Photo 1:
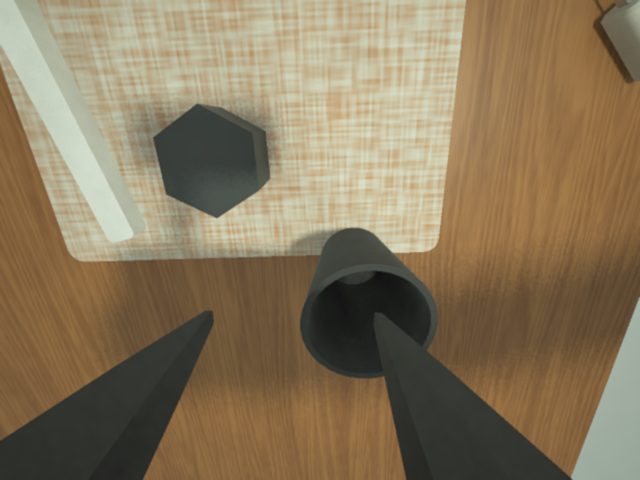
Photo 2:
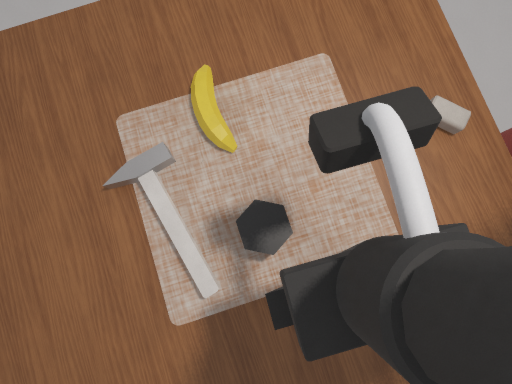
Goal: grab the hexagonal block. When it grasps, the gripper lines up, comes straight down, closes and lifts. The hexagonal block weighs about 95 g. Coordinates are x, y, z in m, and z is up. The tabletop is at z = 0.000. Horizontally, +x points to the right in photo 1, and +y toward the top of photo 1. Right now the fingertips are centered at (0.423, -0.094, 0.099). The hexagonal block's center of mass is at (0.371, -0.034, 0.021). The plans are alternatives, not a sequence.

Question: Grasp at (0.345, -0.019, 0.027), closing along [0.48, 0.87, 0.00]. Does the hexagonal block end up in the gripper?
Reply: No.

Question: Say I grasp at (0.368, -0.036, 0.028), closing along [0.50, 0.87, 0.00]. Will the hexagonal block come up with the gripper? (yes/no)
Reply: yes

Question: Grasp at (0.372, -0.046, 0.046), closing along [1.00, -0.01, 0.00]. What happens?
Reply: The fingers miss it, and close on air.

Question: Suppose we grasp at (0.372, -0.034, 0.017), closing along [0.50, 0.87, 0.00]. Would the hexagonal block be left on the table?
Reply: No.

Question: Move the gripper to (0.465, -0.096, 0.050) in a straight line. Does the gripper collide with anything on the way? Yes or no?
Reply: Yes

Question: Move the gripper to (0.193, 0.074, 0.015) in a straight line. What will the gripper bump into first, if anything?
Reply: The hammer

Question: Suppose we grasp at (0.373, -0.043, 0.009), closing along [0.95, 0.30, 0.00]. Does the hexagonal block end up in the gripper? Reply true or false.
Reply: true

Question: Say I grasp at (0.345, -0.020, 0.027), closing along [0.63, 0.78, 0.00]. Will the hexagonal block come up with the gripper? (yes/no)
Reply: no

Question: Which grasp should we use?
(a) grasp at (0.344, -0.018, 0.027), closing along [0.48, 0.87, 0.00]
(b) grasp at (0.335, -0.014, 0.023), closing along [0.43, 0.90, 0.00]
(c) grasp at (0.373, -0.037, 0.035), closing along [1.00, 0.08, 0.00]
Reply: (c)

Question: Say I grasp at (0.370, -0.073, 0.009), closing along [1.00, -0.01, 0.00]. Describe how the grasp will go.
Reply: A finger hits the cup on the way in.

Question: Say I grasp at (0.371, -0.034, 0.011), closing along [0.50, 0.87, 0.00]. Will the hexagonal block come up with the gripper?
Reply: Yes

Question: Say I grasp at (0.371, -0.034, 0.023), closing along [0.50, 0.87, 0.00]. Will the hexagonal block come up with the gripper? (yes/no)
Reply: yes

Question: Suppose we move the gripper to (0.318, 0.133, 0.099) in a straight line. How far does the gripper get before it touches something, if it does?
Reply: All the way
